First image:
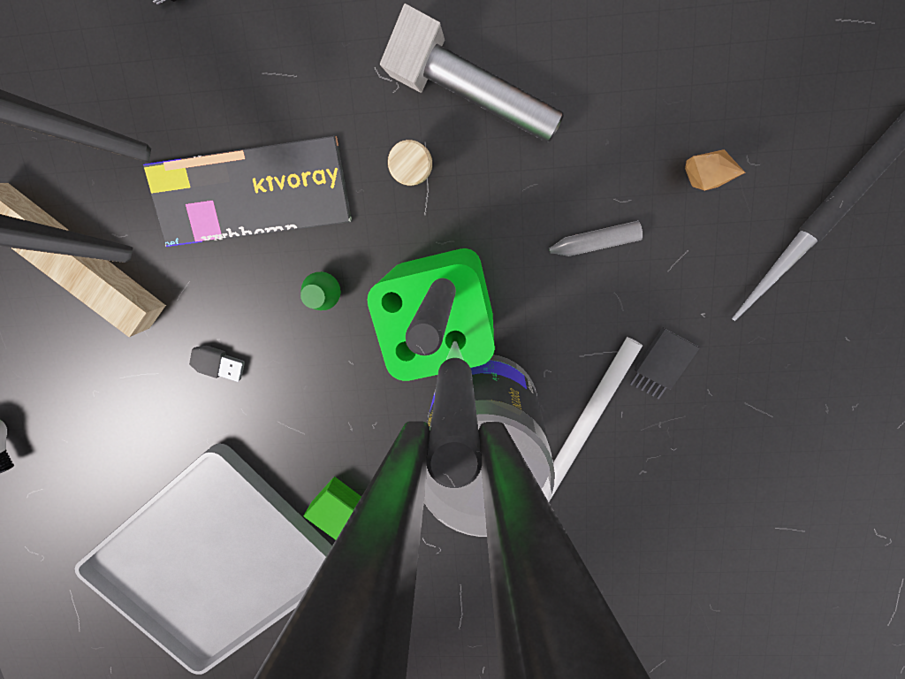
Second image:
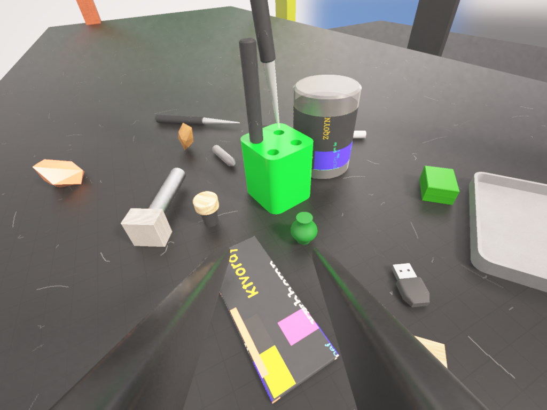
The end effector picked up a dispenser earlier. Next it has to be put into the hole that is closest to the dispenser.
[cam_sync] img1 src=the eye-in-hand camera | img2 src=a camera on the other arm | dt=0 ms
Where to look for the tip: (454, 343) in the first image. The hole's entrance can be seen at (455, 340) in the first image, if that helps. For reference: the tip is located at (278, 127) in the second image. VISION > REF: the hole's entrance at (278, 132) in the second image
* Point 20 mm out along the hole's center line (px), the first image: (452, 354)
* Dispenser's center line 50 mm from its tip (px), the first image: (454, 371)
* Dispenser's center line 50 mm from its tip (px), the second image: (269, 65)
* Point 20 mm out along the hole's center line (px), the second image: (278, 110)
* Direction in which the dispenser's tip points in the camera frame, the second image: [0.17, 0.74, 0.65]
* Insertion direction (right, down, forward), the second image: [0.05, 0.74, 0.67]
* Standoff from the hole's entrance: 4.5 mm
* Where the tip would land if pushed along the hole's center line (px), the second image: (278, 132)
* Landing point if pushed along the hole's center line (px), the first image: (455, 340)

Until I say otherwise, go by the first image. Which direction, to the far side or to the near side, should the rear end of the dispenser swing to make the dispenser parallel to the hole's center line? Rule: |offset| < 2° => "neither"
Far side

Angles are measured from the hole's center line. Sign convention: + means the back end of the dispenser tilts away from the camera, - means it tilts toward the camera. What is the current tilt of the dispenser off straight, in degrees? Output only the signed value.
-6

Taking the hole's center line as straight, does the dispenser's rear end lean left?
No

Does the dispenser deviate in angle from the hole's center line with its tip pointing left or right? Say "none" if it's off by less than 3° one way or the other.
none
